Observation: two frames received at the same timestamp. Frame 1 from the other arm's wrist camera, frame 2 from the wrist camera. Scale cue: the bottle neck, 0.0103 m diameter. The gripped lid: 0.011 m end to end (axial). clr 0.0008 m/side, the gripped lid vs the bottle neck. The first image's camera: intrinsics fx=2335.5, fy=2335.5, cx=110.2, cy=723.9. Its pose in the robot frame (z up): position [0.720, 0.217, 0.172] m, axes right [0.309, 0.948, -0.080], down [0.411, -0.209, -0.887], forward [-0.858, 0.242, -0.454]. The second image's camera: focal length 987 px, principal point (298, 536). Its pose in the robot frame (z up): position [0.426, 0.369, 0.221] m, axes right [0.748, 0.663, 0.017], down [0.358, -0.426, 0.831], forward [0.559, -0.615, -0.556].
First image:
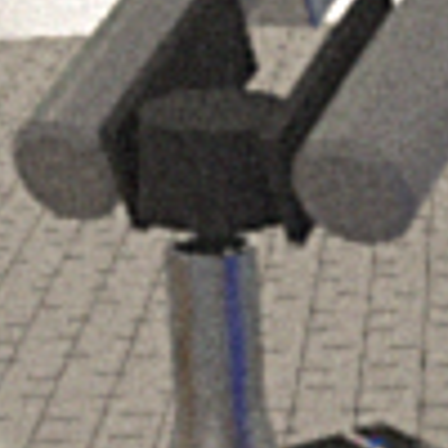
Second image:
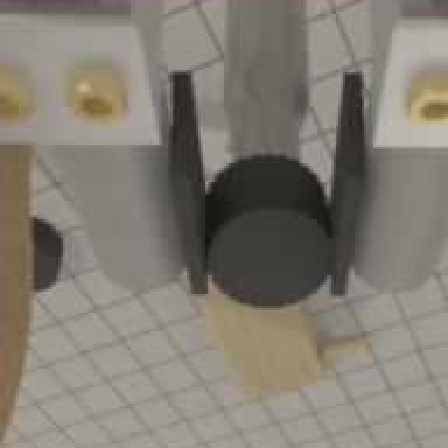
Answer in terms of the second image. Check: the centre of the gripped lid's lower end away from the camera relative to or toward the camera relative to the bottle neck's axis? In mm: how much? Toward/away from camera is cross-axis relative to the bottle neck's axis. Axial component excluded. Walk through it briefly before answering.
The second image: leading end at (265, 207), bottle neck at (266, 207)
The first image: leading end at (219, 211), bottle neck at (210, 244)
Let g be the gap along the axis, d the offset away from the second image's camera, and s the offset to the right in the second image
s ≈ -0.1 mm
In the second image it looks -0.1 mm out along the axis: 0.61 g + 0.79 d = -0.1
In the first image it looks 3.5 mm out along the axis: 0.96 g - 0.23 d - 0.14 s = 3.5
Solving: g = 3.0 mm, d = -2.5 mm
Answer: toward, 2.5 mm
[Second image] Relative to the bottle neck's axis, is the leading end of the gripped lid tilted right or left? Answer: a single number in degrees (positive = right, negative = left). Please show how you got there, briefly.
Leading end at (265, 207)
10 mm back along its center line: (270, 255)
If it were straight, that would be at (265, 255)
The difference has a component of 4.8 px right
At about 7.45 px/mm, that's 4.8 / 7.45 = 0.6 mm
Its tail end leans asin(0.6 / 10) = 3° that way, so its leading end points left
Answer: -3
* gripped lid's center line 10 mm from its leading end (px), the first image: (218, 119)
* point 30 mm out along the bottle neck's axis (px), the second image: (266, 360)
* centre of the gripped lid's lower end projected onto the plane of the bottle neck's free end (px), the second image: (265, 193)
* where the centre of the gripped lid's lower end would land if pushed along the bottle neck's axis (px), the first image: (220, 238)
